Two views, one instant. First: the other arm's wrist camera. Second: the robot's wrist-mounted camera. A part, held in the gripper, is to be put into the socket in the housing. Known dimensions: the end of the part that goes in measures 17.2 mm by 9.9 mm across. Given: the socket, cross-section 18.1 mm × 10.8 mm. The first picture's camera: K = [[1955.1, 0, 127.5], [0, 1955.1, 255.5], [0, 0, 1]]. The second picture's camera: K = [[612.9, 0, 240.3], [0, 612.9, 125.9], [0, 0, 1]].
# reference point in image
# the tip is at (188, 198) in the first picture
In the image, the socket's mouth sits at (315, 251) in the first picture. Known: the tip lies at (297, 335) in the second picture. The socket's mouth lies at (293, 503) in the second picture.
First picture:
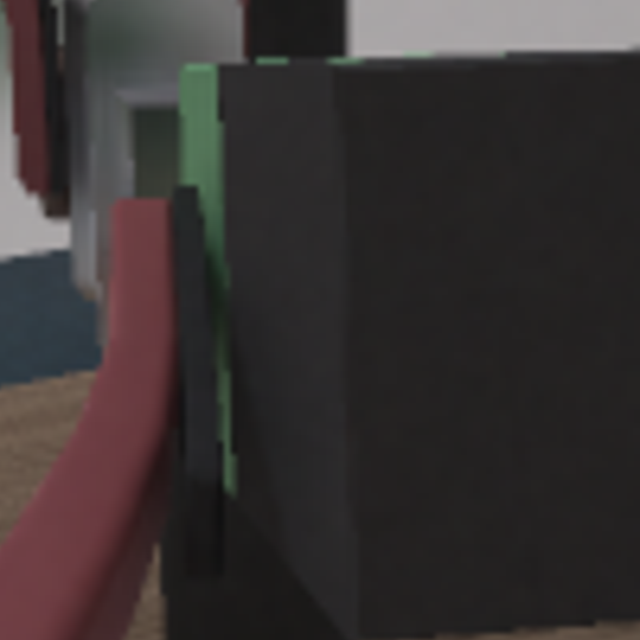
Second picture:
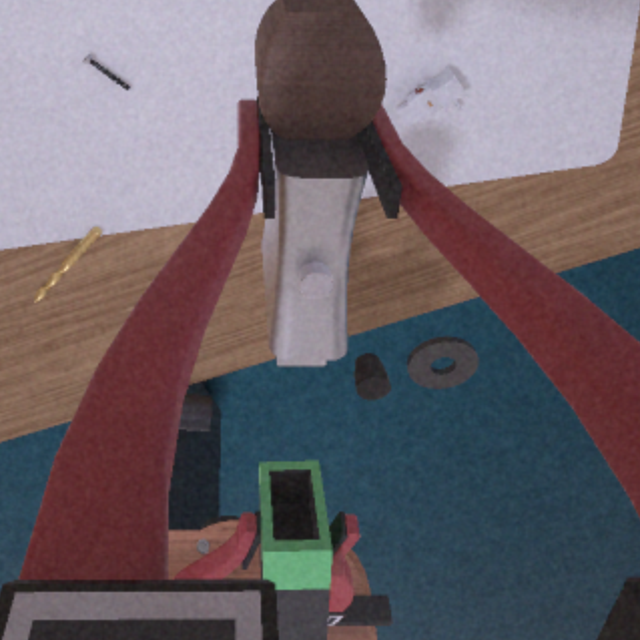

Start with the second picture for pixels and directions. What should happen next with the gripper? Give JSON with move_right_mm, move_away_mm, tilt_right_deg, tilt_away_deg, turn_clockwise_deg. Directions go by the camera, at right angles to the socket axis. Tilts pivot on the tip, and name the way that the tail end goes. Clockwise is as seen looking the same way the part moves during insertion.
{"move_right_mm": -0.1, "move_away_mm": -0.2, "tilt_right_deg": -2, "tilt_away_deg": 4, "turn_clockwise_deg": 0}
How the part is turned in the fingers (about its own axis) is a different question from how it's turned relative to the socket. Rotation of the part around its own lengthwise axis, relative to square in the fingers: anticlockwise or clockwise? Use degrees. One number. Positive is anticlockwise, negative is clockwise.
0
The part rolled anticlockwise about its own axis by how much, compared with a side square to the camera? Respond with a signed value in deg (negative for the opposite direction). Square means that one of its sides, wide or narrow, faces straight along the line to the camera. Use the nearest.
8
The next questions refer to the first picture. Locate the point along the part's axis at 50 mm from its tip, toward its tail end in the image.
(131, 139)
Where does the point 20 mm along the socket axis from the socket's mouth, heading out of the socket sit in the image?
(254, 225)
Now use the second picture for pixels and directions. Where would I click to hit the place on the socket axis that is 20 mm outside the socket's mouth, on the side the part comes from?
(294, 443)
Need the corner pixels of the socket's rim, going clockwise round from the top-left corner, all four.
(269, 470), (310, 469), (320, 539), (273, 541)
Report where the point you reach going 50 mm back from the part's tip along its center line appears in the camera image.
(311, 124)
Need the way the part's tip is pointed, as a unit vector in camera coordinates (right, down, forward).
[-0.01, 0.90, 0.44]
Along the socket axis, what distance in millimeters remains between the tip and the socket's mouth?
52 mm
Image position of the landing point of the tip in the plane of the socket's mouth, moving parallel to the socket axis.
(293, 502)
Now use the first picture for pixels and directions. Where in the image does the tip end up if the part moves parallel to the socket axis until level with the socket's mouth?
(317, 254)
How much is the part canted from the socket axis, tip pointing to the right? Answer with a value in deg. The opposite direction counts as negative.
-1
